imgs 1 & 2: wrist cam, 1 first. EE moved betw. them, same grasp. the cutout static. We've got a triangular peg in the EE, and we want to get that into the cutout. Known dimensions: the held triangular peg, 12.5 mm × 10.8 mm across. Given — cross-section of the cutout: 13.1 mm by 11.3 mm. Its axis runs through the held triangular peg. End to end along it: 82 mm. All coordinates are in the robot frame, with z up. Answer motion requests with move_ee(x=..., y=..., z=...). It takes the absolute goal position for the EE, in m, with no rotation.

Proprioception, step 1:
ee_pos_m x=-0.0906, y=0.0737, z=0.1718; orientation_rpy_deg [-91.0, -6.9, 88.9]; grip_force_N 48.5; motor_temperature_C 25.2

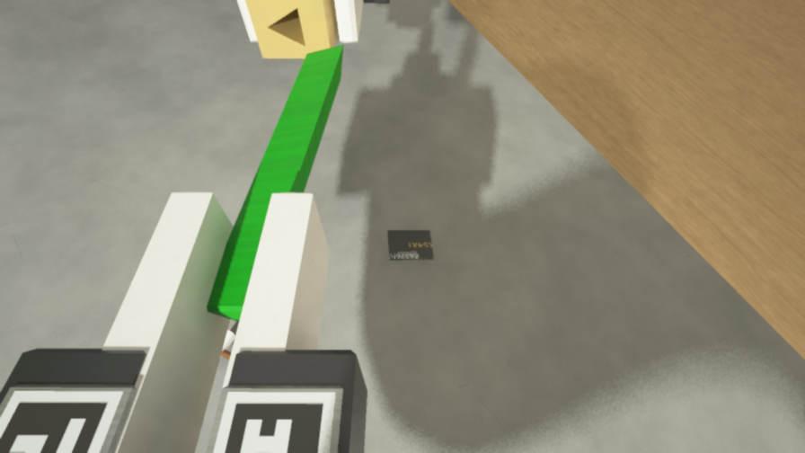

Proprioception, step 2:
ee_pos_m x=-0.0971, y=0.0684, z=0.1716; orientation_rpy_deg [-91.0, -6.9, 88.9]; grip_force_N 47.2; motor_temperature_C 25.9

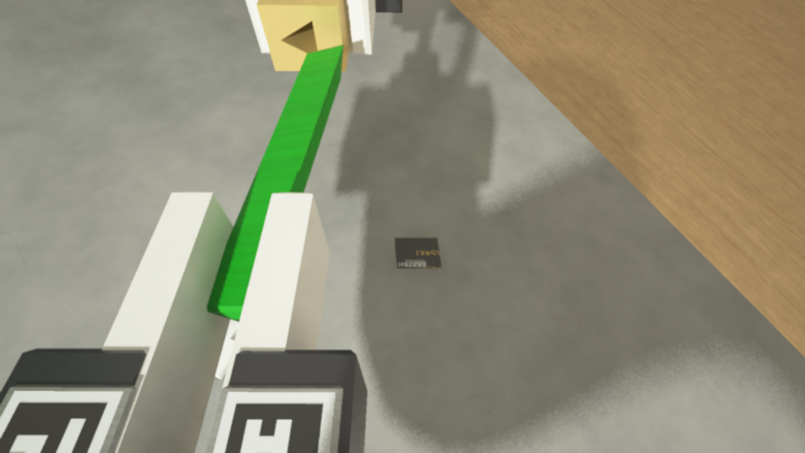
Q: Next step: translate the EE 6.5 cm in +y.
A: move_ee(x=-0.0971, y=0.1334, z=0.1716)
